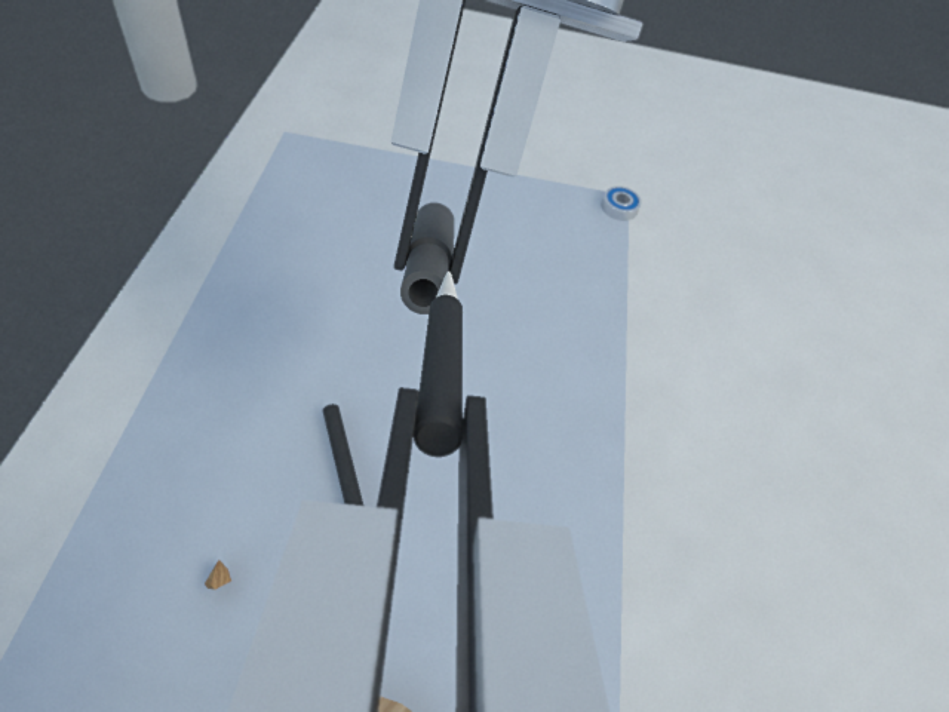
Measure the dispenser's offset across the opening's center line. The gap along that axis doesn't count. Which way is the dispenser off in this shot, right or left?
It's off to the right.
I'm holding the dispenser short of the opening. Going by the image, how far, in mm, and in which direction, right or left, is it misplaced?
8.8 mm, right
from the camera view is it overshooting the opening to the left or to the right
to the right
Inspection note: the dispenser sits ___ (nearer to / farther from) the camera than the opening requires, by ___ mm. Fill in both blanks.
Nearer to, 8.9 mm
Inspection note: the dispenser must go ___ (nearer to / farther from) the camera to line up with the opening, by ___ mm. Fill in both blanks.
Farther from, 8.9 mm
